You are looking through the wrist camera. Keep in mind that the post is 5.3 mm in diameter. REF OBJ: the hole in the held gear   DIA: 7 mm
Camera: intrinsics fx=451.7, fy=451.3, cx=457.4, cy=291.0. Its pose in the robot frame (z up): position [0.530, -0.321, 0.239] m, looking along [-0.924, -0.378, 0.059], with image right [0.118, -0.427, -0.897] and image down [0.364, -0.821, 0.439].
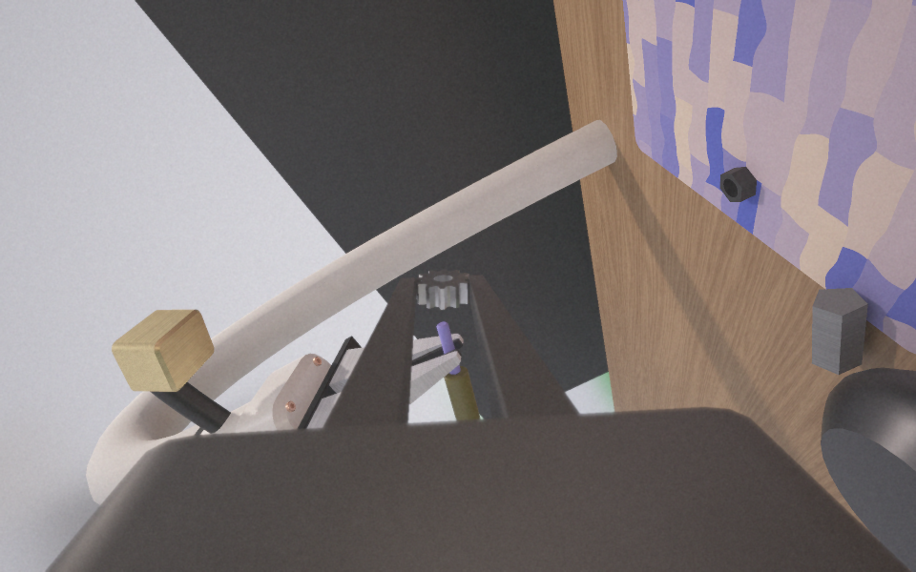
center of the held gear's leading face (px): (443, 298)
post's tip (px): (442, 323)
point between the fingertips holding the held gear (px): (442, 284)
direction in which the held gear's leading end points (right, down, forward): [0.02, 0.93, 0.37]
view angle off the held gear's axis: 68°
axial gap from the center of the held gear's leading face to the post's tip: 21 mm
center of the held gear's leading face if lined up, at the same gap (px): (430, 280)
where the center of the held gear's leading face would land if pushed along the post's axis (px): (456, 345)
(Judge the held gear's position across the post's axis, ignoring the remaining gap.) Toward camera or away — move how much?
23 mm away from the camera.
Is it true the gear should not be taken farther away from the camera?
No
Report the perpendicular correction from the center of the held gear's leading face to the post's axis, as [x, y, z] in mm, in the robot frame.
[-22.5, 0.9, 3.9]
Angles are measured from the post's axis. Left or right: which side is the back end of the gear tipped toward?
Right
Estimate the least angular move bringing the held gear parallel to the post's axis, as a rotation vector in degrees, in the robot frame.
[12, 0, 0]
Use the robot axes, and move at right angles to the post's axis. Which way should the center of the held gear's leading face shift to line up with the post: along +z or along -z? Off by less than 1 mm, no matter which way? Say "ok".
+z
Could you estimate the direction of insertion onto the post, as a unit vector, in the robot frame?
[0.00, -0.98, 0.21]
